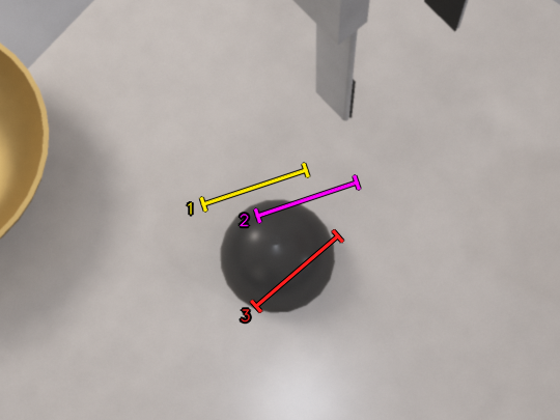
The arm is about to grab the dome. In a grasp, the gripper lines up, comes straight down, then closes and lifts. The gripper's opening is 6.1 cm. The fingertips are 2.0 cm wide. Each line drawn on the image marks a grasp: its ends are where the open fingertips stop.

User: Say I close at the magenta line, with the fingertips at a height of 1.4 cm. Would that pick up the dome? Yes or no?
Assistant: No
